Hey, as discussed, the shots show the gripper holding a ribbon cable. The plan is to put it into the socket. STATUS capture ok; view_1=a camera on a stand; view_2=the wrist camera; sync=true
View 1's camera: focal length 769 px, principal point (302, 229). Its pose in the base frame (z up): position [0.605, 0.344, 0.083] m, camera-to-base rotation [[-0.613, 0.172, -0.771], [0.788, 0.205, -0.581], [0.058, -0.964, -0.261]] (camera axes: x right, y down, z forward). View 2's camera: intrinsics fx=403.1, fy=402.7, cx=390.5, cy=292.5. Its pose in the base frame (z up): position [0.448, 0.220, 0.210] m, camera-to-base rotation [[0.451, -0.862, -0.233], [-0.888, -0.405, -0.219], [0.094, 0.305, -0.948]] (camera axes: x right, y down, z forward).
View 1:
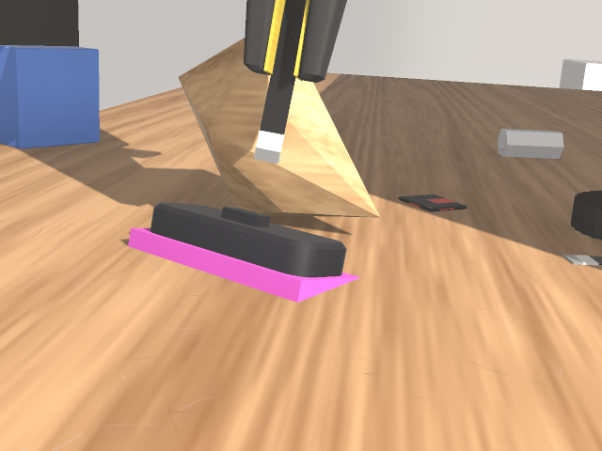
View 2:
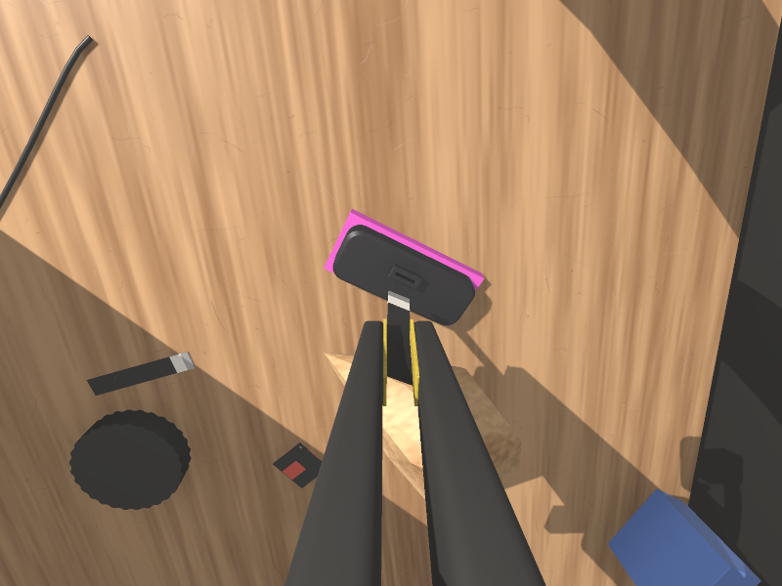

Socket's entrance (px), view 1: (246, 211)
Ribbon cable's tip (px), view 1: (265, 161)
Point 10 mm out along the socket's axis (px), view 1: (251, 182)
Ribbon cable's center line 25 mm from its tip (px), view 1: (280, 89)
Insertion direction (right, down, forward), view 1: [-0.18, 0.98, 0.10]
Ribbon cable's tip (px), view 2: (398, 295)
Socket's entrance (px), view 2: (405, 278)
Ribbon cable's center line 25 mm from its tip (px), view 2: (398, 326)
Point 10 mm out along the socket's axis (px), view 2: (406, 287)
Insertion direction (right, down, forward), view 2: [0.00, -0.47, 0.88]
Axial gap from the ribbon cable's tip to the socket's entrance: 18 mm
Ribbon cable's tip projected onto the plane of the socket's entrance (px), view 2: (398, 278)
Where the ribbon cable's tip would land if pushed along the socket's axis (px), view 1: (256, 213)
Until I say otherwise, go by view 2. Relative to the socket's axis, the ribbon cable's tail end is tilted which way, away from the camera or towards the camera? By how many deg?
1° away
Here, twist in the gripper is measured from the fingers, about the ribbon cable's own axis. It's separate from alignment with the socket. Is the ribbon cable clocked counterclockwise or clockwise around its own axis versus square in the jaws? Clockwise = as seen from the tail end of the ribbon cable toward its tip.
Clockwise
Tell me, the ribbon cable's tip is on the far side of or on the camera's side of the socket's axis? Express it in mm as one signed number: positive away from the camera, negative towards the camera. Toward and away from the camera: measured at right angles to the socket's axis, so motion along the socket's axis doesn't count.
0
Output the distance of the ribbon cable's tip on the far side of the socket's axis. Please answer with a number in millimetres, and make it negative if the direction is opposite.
0
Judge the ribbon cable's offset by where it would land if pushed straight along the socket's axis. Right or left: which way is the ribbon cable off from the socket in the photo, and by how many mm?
Left, 4 mm
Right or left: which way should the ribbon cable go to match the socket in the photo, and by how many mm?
Right, 4 mm
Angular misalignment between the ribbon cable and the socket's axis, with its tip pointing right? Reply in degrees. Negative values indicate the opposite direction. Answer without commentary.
1
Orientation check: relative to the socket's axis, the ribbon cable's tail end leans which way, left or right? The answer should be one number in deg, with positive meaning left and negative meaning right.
1
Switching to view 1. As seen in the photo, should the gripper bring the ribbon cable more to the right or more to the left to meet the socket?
It should bring it more to the left.
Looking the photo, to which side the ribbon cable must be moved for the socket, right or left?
Left
